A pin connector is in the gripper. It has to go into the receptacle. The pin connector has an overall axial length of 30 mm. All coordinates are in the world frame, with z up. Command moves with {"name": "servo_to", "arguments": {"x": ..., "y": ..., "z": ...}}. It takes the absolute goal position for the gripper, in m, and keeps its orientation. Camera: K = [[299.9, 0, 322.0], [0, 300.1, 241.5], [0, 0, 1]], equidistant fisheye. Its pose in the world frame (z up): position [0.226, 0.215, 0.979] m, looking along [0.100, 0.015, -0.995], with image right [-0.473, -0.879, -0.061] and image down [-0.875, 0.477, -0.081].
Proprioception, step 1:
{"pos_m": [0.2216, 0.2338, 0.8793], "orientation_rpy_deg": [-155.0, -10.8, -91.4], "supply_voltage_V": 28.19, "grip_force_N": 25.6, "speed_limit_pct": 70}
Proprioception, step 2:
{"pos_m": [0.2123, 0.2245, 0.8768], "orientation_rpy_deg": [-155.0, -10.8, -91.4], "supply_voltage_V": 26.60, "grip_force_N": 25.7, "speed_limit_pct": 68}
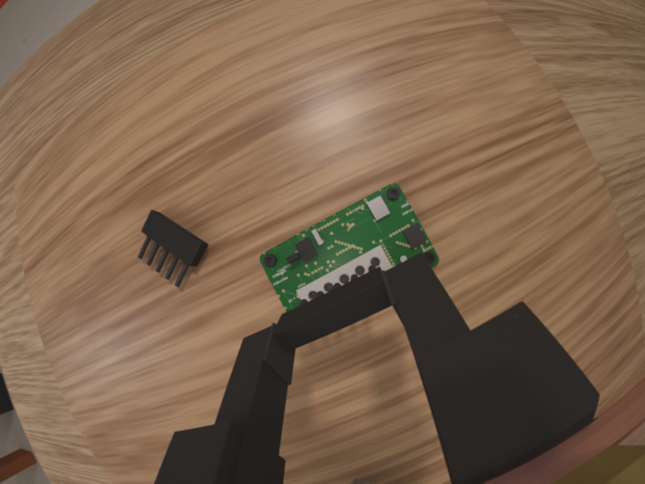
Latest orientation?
[-155.0, -10.8, -91.4]
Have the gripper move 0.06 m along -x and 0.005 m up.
{"name": "servo_to", "arguments": {"x": 0.1523, "y": 0.2245, "z": 0.8818}}
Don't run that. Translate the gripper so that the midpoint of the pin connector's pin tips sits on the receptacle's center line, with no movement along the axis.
{"name": "servo_to", "arguments": {"x": 0.2129, "y": 0.2207, "z": 0.8768}}
